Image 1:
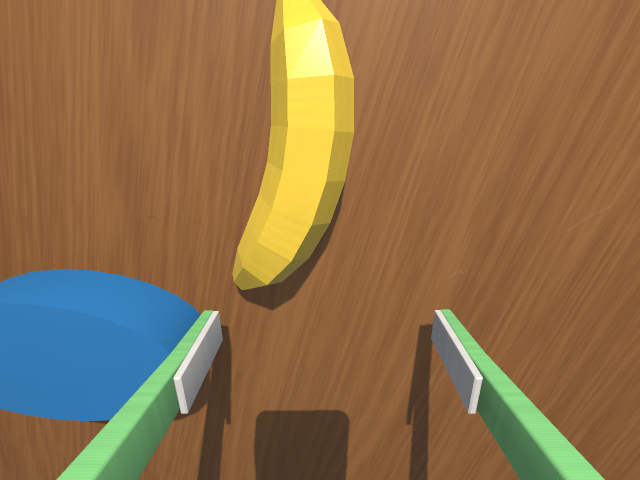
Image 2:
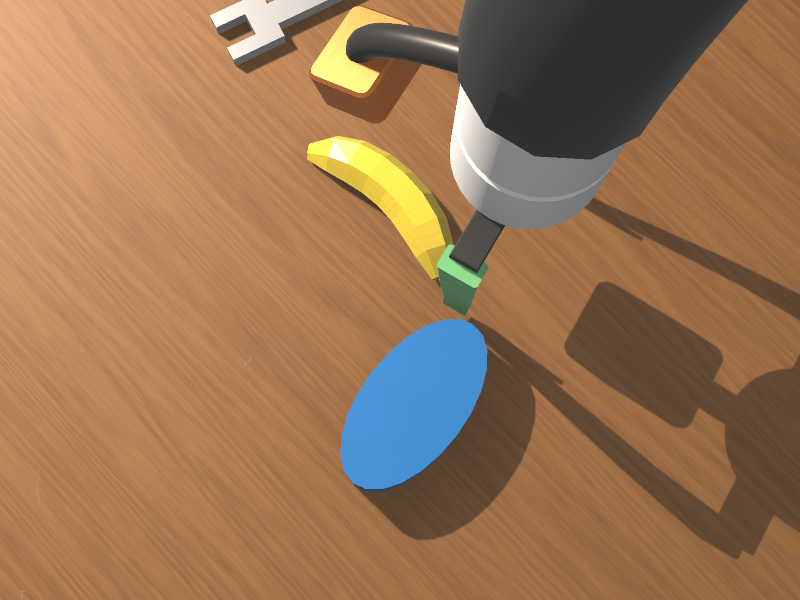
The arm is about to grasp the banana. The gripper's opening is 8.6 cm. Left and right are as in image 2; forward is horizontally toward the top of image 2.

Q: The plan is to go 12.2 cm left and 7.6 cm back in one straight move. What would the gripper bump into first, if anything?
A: The oval plastic block
